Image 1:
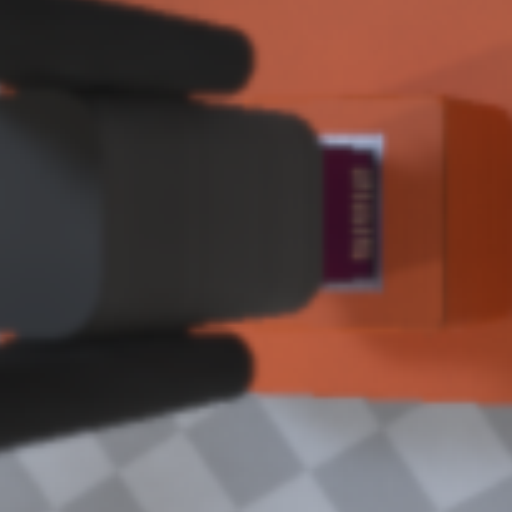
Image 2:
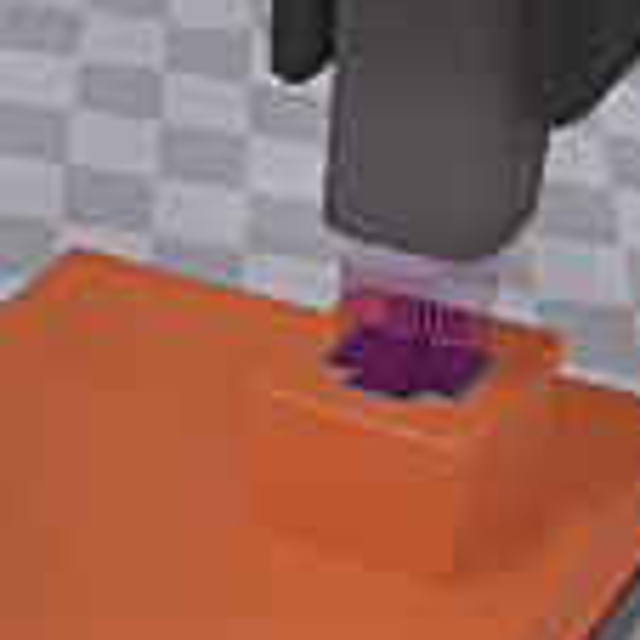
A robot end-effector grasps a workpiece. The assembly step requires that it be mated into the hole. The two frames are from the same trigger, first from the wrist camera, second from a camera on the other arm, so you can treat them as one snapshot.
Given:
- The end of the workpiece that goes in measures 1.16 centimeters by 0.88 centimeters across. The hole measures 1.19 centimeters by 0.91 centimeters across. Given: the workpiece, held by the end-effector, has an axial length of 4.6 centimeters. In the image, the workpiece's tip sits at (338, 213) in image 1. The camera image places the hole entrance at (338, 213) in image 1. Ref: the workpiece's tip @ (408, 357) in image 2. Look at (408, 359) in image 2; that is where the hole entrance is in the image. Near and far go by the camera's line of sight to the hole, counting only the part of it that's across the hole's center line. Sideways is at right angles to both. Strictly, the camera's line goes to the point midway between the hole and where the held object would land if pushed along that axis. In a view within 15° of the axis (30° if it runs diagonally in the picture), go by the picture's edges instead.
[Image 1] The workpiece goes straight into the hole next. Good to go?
Yes. It's lined up and straight, so guide it straight in.
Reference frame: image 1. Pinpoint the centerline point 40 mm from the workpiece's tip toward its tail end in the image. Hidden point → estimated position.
(74, 213)
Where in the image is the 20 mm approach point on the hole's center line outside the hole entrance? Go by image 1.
(227, 213)
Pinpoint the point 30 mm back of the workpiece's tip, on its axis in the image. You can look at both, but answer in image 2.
(446, 57)
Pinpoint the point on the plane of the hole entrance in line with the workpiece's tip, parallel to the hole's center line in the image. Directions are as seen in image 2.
(408, 359)
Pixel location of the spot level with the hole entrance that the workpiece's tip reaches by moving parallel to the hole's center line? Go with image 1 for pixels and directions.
(338, 213)
